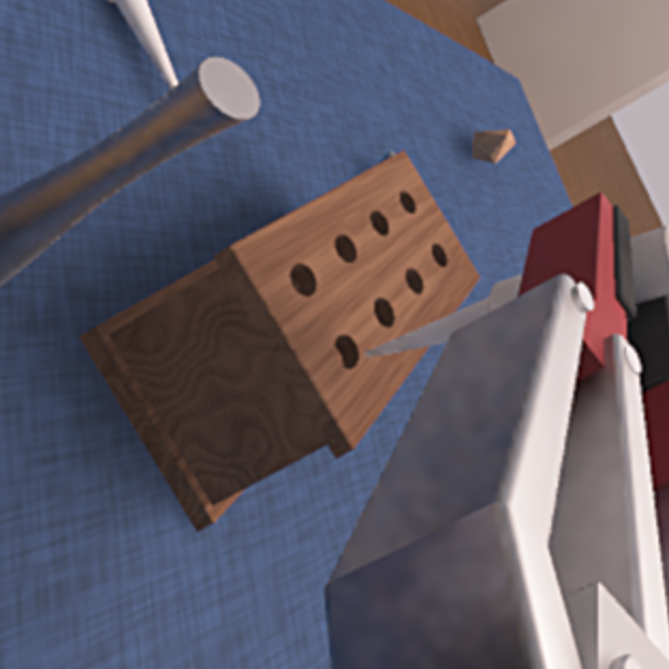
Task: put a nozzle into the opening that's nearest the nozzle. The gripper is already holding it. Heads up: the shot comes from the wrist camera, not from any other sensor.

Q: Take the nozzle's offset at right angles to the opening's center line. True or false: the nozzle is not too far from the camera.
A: False
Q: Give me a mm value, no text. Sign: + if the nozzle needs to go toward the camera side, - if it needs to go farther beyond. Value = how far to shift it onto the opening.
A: 2.5
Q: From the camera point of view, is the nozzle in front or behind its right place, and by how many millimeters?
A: Behind, 2.5 mm
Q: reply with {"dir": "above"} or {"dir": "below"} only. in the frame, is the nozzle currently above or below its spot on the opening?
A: {"dir": "below"}
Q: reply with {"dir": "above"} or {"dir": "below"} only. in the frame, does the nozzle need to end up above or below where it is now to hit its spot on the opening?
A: {"dir": "above"}
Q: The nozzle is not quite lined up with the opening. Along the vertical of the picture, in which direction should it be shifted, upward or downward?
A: Upward
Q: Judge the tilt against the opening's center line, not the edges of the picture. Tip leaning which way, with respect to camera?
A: Away from the camera.
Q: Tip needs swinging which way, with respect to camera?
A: Toward the camera.
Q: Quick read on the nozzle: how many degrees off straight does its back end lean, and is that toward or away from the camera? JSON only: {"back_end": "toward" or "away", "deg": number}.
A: {"back_end": "toward", "deg": 8}
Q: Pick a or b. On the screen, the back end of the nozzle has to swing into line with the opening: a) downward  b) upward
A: b
